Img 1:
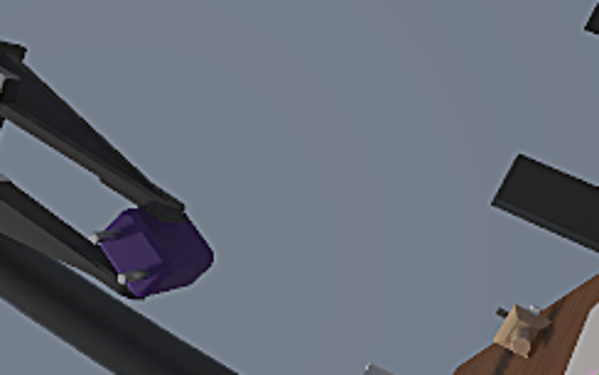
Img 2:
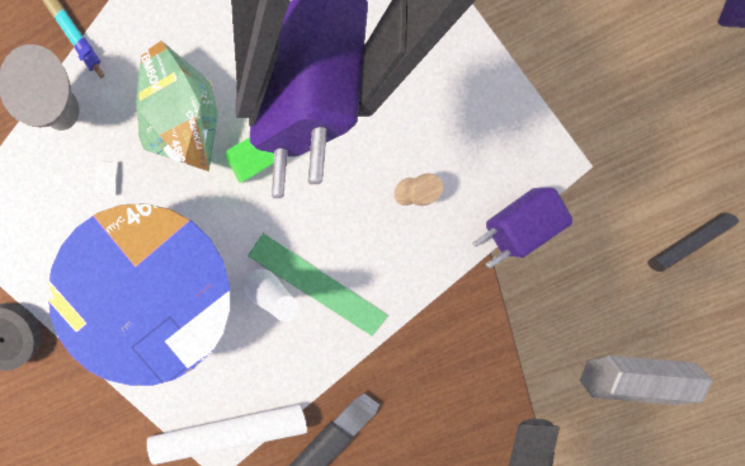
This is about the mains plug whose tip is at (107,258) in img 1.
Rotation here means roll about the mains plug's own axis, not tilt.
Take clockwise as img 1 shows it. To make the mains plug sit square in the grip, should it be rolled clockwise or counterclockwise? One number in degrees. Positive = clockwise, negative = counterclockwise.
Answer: -23

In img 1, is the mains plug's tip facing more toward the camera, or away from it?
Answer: toward

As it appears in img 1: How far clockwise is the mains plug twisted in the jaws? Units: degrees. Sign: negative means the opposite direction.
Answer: +23

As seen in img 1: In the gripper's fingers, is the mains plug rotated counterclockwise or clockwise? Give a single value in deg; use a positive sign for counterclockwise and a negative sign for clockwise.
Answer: -23

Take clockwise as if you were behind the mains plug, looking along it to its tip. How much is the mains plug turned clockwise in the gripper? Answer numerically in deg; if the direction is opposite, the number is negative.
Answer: -23
